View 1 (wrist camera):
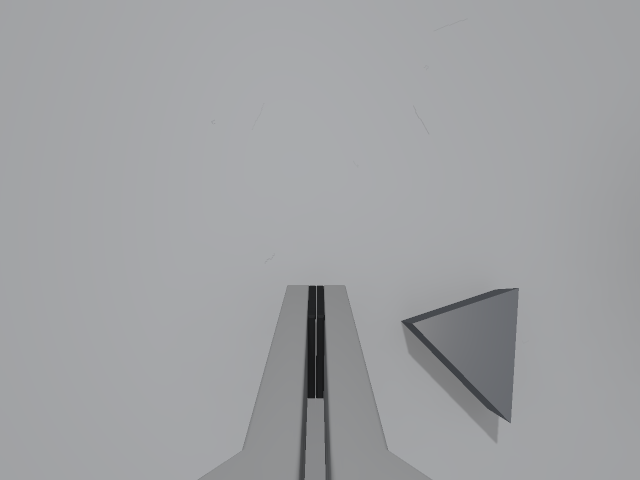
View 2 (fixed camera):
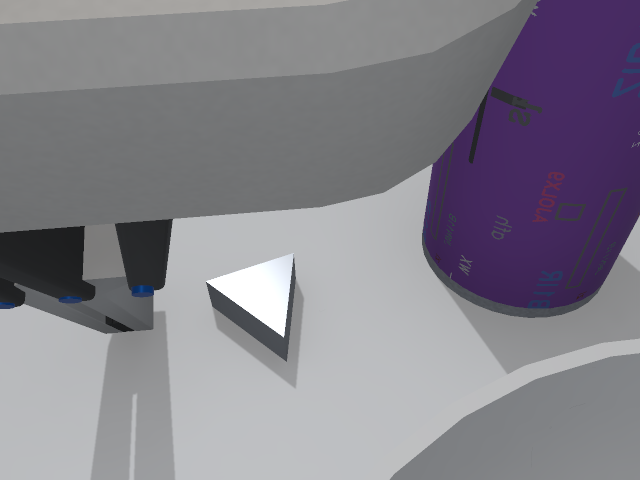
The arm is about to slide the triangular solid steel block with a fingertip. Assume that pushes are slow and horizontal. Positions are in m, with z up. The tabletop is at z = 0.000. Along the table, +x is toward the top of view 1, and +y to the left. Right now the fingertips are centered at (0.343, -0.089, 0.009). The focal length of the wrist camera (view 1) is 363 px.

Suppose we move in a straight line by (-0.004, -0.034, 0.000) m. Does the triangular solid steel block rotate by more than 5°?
Yes.
